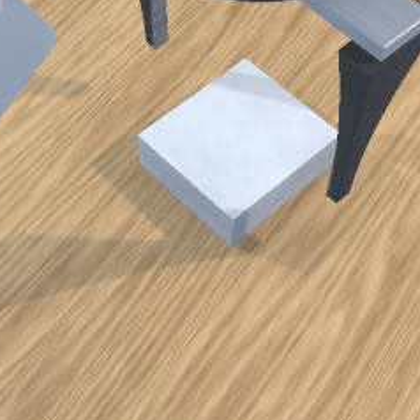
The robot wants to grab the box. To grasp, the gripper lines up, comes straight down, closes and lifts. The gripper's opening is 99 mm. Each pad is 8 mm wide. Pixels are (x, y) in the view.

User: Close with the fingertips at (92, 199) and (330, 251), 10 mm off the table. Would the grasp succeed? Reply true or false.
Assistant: false
